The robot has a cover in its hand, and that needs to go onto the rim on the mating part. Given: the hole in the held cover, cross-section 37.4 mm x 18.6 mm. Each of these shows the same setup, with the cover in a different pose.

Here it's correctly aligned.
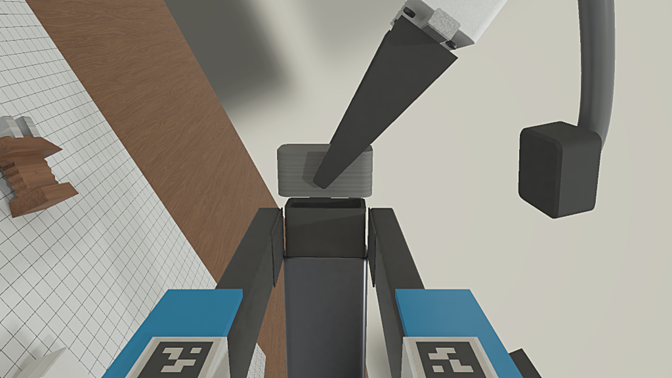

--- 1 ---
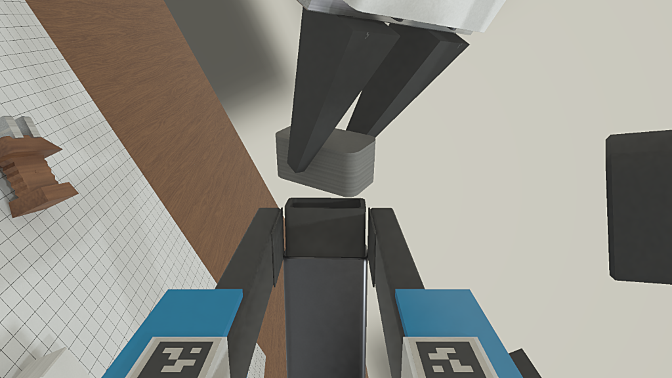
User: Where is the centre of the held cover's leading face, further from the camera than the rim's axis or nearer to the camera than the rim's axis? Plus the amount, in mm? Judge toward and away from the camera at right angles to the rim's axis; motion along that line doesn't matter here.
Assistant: 0 mm
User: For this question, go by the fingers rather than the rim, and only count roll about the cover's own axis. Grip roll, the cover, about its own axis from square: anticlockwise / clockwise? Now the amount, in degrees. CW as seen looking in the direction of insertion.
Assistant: 13° anticlockwise
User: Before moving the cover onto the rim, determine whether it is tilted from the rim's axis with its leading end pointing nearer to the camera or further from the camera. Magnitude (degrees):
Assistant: 13° further

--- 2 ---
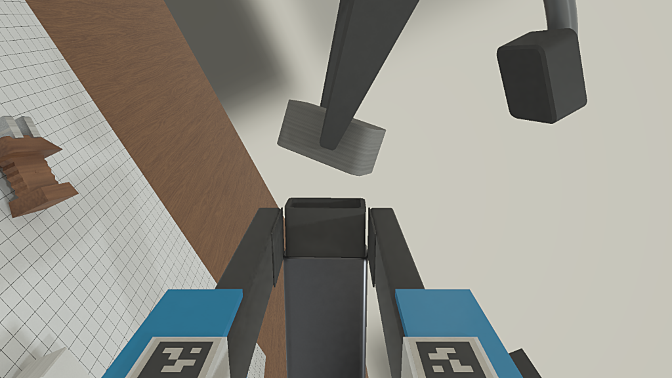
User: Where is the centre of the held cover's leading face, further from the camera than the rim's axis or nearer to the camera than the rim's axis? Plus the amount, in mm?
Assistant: 2 mm nearer
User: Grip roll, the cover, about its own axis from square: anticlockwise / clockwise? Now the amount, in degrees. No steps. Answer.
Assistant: 29° clockwise
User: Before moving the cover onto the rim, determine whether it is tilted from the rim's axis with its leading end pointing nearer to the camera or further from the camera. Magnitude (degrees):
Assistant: 1° further
